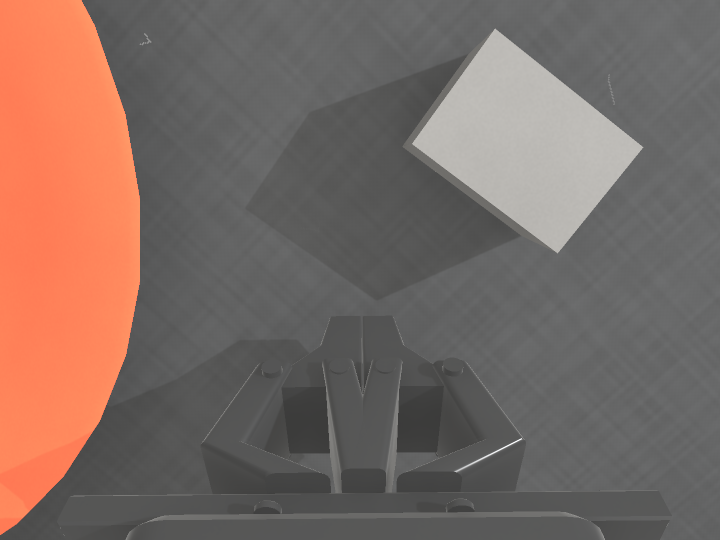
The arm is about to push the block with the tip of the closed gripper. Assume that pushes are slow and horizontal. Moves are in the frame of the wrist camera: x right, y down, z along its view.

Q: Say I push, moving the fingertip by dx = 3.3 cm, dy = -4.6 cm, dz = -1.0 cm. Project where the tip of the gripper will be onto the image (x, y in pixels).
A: [491, 171]

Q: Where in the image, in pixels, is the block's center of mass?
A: [510, 146]

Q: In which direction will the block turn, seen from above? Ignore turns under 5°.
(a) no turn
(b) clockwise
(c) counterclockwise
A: a

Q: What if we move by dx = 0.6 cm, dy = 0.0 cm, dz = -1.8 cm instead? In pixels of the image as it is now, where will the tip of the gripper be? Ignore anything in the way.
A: [385, 359]
